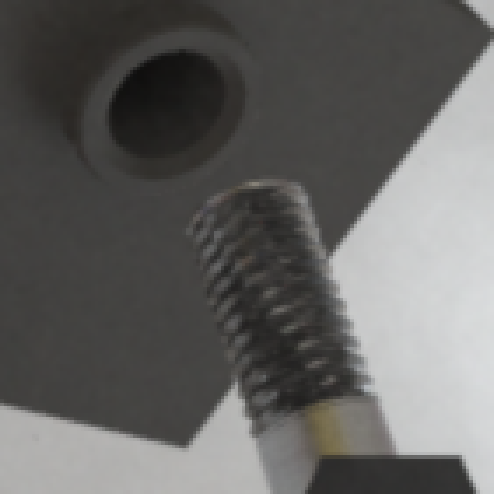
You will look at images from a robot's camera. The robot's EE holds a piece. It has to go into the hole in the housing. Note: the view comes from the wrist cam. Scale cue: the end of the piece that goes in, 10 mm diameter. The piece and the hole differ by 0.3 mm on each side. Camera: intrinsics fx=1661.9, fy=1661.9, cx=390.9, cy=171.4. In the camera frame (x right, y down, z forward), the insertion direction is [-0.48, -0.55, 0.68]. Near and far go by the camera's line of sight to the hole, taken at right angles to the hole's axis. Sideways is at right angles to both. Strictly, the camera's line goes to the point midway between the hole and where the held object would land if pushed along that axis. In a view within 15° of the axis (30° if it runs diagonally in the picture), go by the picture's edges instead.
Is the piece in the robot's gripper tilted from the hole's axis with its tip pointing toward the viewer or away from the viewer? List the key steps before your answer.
If it were straight, the piece would be seen about 45° from end-on
It's seen about 64° from end-on
Its tail end leans 64 - 45 = 19° away from the viewer, so its tip points toward the viewer
So: toward
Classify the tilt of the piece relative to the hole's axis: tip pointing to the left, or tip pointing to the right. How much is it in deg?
right, 16°
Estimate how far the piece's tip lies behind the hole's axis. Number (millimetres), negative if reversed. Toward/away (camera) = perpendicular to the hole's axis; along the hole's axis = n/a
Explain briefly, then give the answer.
Tip at [245, 210], hole at [173, 113]
Gap along the axis ≈ 12.7 mm
Pushed straight in, it lands at [180, 123]
Its miss has a component of 12.6 px away from the viewer
Scale that way ≈ 9.13 px/mm
Offset = 12.6 / 9.13 = 1.4 mm
So: 1.4
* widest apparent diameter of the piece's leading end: 123 px
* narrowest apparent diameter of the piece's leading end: 53 px
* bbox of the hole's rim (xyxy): [112, 57, 232, 167]
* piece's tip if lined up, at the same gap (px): [238, 199]
